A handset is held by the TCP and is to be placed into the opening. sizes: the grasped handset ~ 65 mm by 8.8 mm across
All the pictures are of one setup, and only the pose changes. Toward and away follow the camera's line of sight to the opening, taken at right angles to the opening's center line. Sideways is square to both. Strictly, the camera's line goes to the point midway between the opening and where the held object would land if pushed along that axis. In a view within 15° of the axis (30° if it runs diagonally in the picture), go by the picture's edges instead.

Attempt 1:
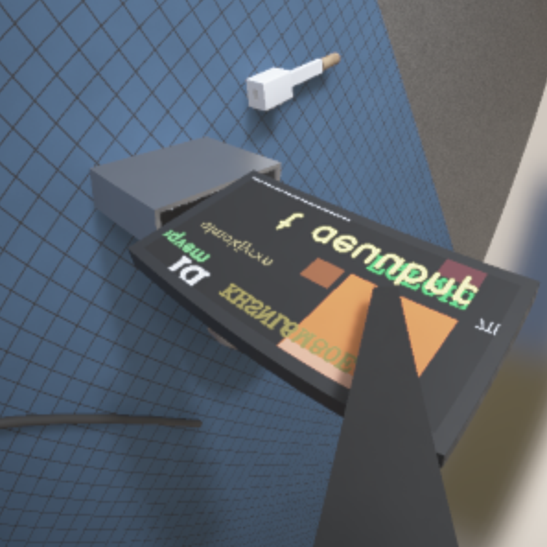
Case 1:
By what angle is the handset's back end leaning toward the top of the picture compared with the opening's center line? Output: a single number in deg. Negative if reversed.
-2.8
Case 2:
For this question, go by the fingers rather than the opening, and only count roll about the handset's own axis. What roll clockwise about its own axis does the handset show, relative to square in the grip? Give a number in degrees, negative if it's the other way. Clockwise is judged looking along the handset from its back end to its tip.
0.0
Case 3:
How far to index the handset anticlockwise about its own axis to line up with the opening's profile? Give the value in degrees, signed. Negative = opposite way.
-12.5

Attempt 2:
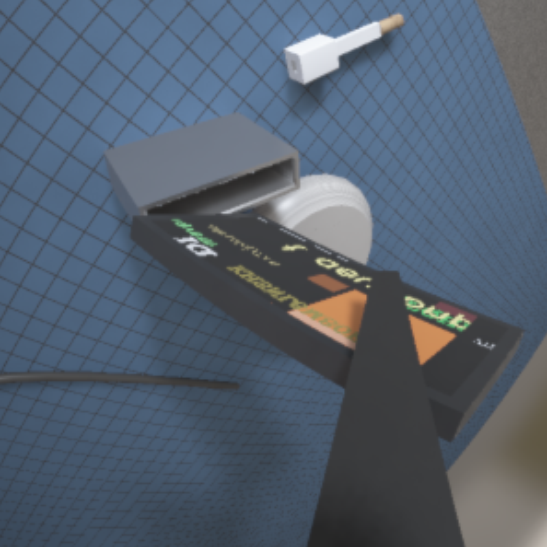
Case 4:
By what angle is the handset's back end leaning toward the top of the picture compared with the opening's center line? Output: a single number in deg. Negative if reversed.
11.6
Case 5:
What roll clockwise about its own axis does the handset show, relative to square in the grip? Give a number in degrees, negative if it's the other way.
30.1
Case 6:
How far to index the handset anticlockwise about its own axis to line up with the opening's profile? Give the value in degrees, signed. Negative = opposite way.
26.5

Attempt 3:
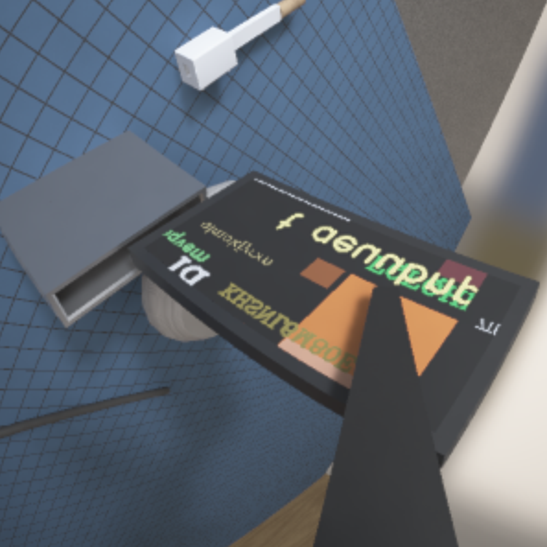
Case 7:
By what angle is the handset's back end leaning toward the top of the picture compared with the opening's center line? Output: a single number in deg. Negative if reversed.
2.6
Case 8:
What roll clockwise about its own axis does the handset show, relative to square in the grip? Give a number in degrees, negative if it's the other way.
0.2
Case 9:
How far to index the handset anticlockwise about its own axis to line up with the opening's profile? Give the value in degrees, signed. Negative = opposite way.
1.9

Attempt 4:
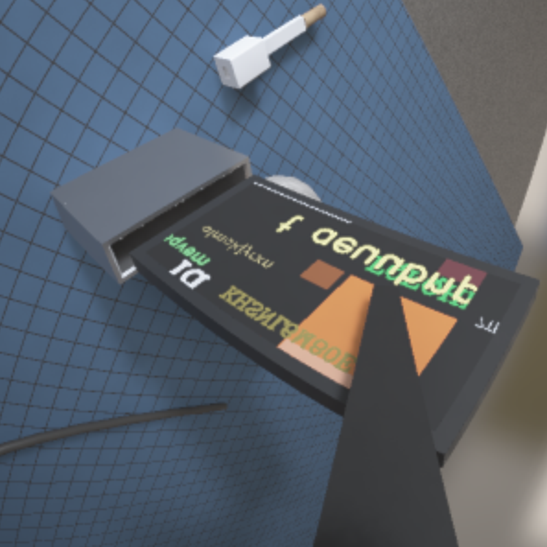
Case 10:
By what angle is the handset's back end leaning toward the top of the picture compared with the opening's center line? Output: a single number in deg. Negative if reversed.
-0.3
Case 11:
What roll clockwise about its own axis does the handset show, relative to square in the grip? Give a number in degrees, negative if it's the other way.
0.0
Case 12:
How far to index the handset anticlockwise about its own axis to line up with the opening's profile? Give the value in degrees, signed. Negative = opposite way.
0.0

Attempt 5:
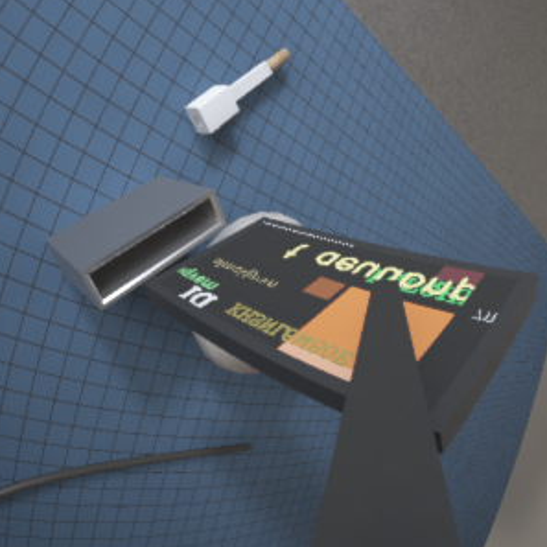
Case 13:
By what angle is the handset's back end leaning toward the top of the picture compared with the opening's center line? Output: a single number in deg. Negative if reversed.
-0.7
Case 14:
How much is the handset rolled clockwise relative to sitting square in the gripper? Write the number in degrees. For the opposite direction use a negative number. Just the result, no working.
5.8
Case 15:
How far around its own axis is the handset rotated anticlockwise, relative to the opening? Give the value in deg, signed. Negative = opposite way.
-5.8

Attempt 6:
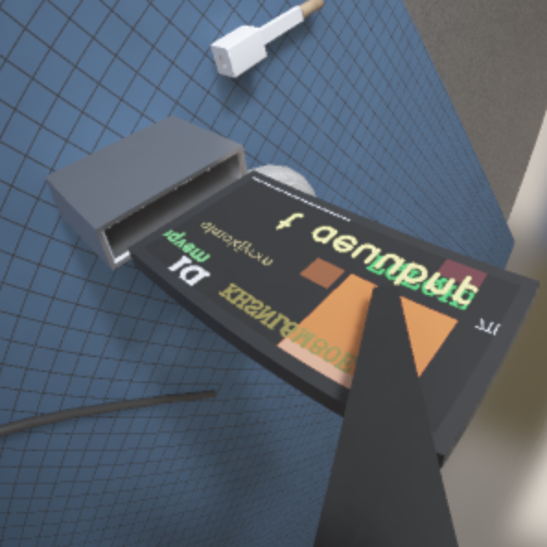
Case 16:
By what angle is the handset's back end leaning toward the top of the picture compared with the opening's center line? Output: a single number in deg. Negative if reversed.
0.0
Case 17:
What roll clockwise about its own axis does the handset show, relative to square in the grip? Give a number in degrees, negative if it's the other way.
0.0
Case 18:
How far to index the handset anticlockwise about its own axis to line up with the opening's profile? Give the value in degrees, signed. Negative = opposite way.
0.0

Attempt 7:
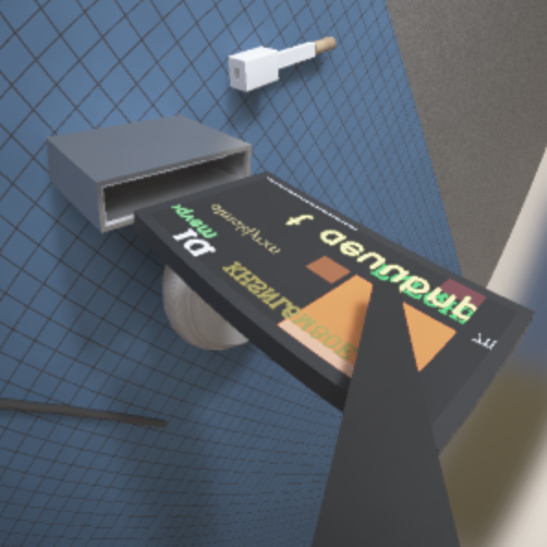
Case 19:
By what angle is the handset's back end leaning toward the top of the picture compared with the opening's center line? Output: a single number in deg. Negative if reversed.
-5.3
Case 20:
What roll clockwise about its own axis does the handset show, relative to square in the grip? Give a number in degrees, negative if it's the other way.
12.8
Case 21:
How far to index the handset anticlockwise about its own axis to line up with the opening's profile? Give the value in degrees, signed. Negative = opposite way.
-1.4

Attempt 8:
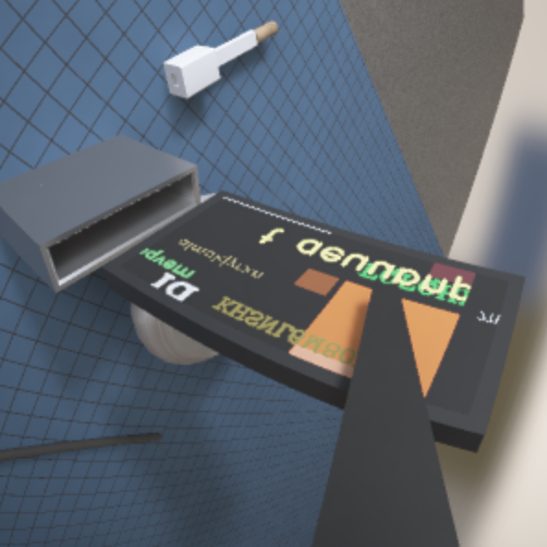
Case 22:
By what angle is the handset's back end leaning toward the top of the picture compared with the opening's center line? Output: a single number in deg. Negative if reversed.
2.6
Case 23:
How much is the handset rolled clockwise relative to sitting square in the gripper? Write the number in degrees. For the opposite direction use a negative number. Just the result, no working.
7.4
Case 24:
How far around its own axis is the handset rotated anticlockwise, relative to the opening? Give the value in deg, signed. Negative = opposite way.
-0.5
